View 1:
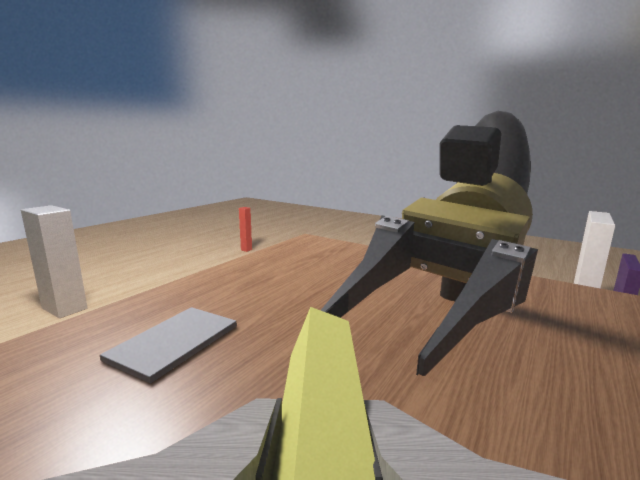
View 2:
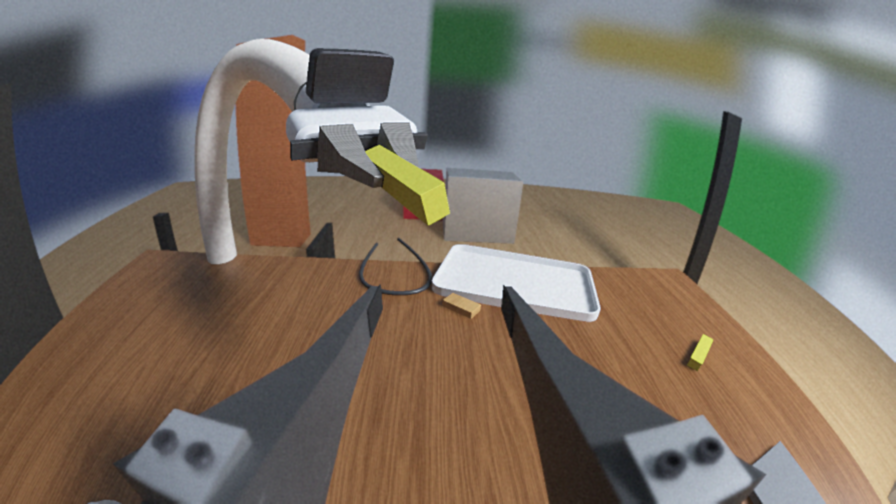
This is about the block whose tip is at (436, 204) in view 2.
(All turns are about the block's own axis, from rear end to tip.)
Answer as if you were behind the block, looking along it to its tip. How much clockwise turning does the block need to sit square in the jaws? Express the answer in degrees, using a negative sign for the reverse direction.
-21

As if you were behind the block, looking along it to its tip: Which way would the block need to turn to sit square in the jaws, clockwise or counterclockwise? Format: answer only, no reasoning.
counterclockwise

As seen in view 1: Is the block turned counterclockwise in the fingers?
no

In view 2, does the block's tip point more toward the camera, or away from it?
toward
